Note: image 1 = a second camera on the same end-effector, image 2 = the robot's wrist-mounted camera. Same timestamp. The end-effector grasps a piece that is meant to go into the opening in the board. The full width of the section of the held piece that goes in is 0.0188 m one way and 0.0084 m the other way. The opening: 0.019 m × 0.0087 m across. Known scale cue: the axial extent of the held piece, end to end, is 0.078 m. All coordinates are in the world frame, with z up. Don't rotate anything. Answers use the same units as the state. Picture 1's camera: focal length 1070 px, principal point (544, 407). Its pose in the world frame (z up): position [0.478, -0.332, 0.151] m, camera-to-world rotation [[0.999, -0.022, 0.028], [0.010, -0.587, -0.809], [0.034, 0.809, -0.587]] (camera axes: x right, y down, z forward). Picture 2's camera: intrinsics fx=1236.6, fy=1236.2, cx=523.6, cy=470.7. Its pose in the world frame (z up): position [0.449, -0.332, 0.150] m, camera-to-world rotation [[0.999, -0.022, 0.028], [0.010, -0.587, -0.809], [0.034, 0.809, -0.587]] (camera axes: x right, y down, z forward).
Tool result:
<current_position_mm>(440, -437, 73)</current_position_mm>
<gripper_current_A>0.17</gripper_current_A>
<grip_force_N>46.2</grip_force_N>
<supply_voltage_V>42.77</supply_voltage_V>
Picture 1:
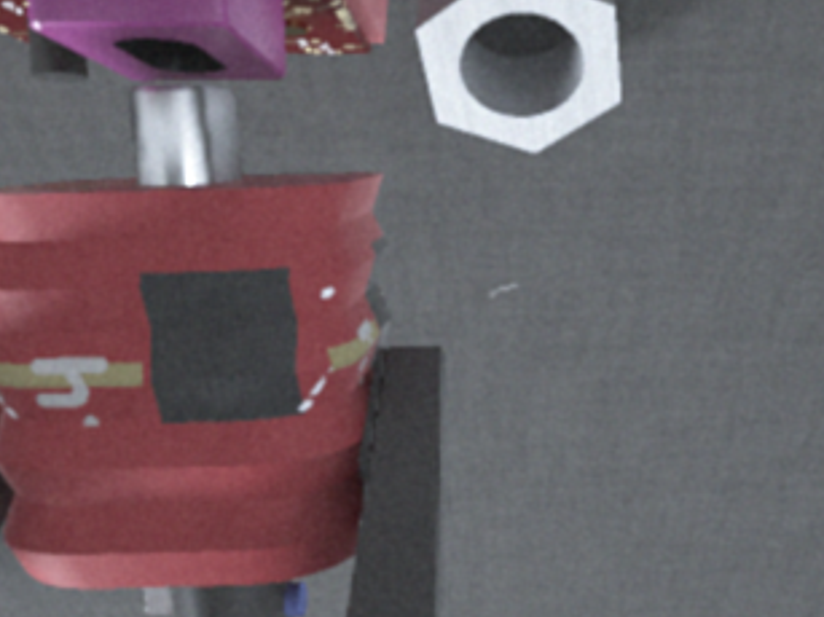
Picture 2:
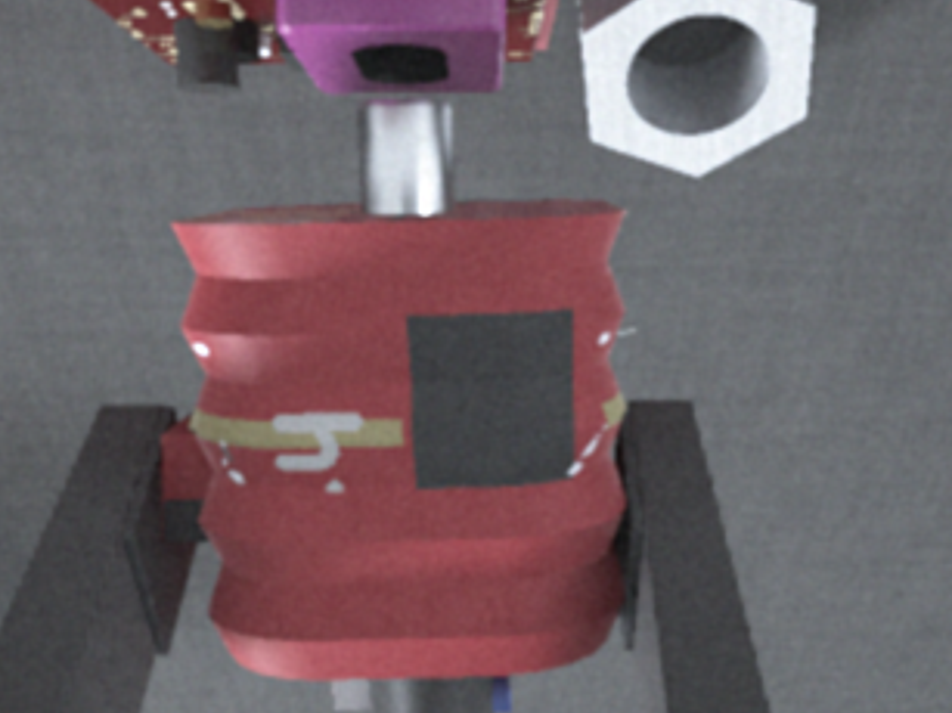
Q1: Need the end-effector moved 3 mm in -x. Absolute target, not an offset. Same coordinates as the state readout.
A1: (437, -437, 73)
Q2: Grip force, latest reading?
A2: 46.2 N
